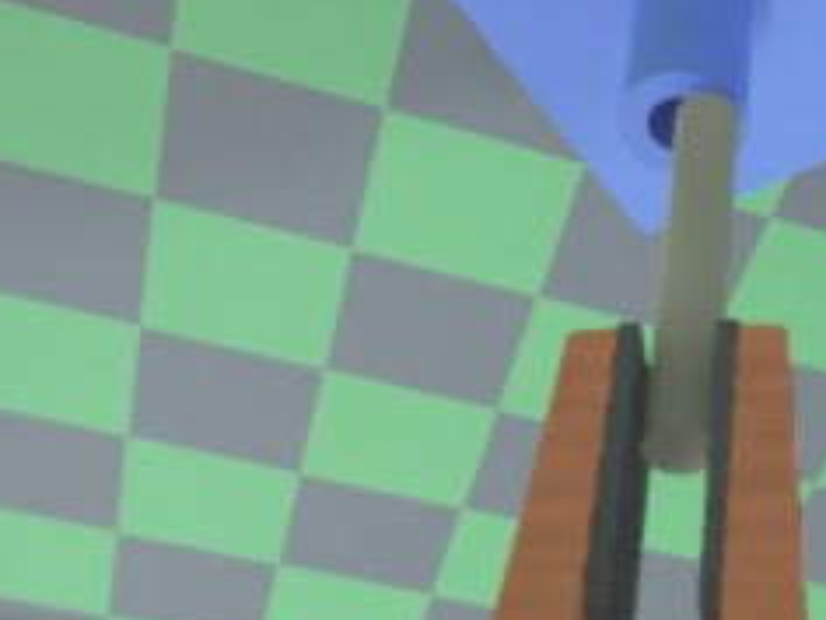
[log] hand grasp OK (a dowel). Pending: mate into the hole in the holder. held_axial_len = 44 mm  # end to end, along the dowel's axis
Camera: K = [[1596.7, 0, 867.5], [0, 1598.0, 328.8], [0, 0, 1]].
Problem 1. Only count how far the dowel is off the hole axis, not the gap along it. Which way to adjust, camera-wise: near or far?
Far.
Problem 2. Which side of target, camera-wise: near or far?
Near.
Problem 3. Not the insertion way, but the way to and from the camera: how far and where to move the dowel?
2.4 mm farther from the camera
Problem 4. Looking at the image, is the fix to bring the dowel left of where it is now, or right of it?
The fix is to bring it left.
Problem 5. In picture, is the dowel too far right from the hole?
Yes
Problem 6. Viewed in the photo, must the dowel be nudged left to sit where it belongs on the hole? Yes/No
Yes
